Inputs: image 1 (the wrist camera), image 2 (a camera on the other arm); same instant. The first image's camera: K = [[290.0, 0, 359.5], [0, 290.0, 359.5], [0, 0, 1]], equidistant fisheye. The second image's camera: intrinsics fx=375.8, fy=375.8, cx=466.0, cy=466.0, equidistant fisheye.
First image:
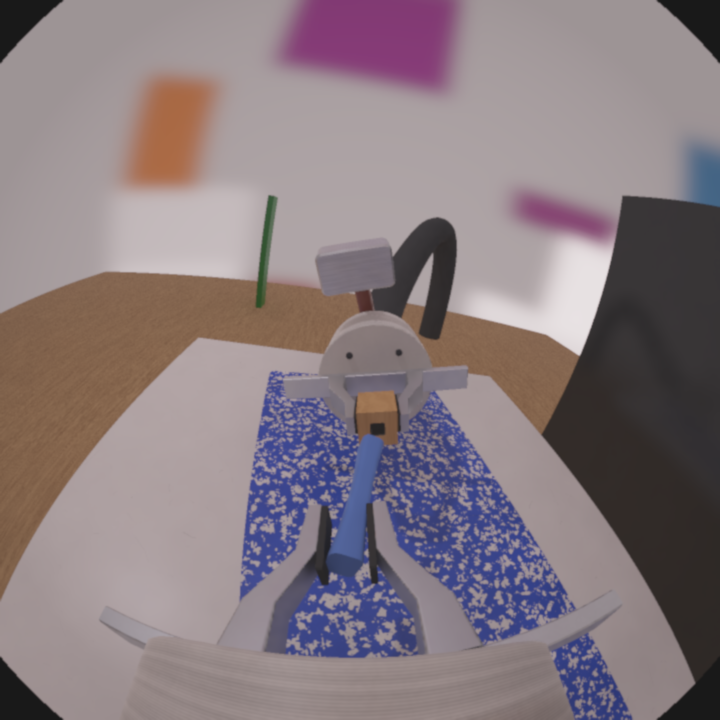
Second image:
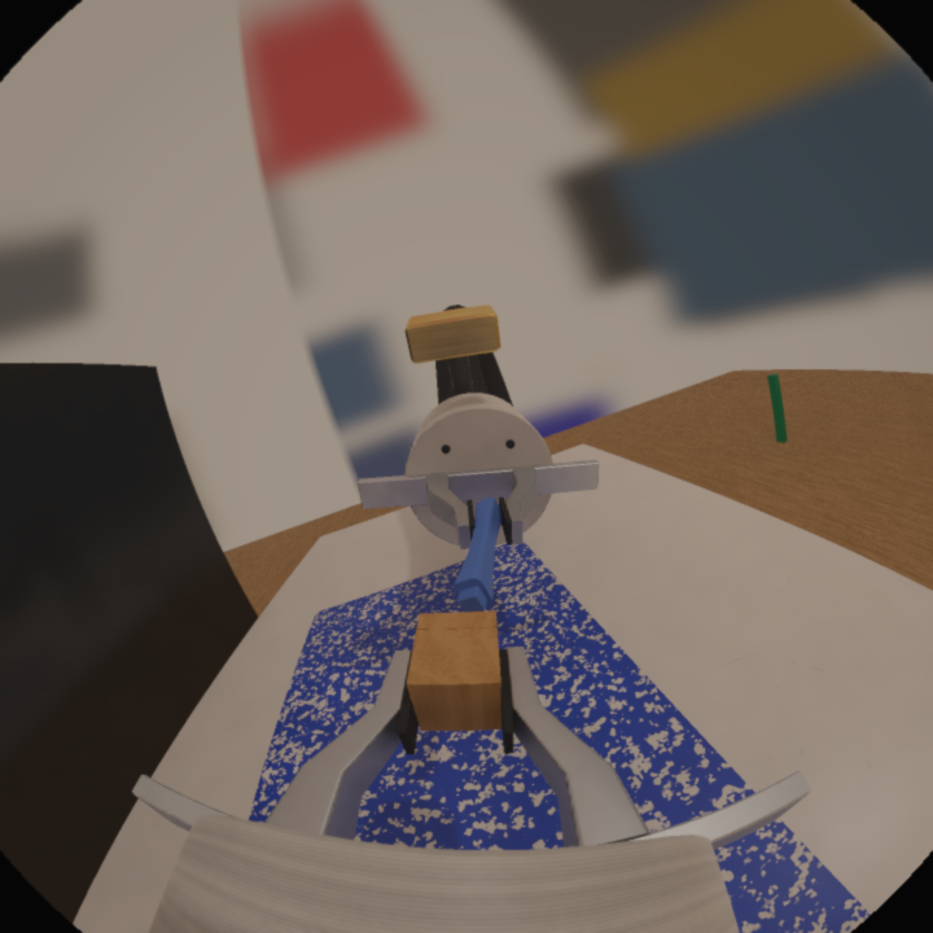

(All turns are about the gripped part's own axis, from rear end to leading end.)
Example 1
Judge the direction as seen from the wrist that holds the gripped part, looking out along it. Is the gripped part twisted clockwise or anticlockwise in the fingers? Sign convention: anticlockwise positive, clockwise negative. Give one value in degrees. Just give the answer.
-23
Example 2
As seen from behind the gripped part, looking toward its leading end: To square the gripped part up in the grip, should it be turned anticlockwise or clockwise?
Anticlockwise
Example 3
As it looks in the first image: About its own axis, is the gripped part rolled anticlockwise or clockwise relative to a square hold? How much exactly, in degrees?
Clockwise, 23 degrees
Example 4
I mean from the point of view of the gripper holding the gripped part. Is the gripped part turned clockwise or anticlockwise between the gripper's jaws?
Clockwise
